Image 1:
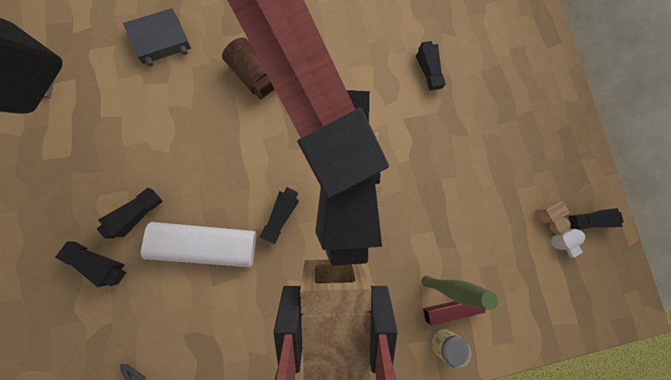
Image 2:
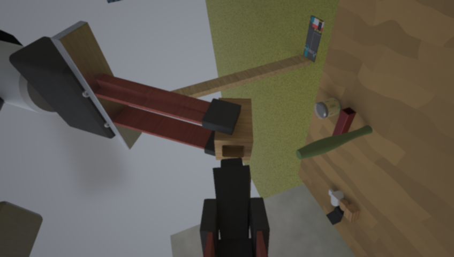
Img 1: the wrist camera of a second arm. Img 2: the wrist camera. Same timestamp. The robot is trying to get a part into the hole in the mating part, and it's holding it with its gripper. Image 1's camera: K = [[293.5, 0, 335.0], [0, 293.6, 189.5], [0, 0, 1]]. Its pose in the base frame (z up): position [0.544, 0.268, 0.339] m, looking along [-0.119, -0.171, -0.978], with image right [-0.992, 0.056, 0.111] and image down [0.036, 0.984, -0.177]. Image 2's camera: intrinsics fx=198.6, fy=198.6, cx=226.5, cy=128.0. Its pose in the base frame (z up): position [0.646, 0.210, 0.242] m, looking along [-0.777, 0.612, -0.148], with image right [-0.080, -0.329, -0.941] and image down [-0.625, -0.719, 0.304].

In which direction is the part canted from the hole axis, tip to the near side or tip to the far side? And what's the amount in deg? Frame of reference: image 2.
Near side, 1°
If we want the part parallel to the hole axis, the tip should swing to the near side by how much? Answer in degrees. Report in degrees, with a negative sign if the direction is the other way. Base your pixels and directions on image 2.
-1
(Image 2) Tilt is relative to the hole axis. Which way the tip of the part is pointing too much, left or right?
It points too much to the left.
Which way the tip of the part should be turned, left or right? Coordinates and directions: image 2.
It should be turned to the right.
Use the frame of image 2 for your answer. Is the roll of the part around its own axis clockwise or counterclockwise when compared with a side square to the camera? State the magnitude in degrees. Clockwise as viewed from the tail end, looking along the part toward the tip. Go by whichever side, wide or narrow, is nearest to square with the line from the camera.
Counterclockwise, 6°
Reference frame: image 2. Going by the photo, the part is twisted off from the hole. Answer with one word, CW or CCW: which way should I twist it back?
CW
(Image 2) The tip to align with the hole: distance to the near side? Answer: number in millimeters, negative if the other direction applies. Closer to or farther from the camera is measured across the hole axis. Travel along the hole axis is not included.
4
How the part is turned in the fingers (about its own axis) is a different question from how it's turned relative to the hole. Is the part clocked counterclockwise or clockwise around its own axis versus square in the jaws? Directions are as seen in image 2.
Counterclockwise
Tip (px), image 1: (345, 257)
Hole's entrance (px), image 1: (334, 273)
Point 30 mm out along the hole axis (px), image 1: (333, 197)
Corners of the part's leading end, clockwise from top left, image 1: (326, 252), (358, 250), (367, 263), (331, 265)
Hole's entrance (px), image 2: (233, 151)
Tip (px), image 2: (232, 163)
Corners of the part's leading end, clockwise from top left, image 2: (221, 159), (241, 157), (243, 166), (224, 168)
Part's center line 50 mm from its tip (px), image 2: (235, 249)
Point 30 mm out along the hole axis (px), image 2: (232, 195)
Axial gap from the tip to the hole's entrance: 6 mm
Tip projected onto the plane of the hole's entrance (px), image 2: (232, 154)
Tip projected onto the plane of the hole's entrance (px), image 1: (346, 273)
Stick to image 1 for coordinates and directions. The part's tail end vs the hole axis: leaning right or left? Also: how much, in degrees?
Right, 1°
